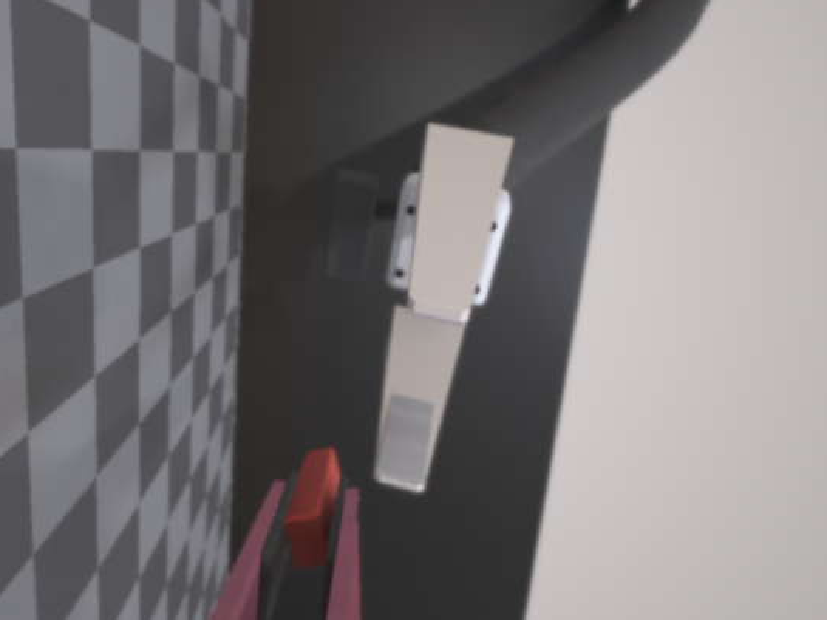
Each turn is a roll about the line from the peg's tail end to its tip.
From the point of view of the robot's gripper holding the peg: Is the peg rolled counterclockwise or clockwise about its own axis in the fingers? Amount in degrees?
counterclockwise, 17°
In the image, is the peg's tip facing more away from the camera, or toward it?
away
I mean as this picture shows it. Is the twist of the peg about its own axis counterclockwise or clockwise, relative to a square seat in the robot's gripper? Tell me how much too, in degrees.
counterclockwise, 17°
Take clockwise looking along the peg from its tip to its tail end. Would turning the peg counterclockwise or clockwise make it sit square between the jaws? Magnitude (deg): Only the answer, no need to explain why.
counterclockwise, 17°
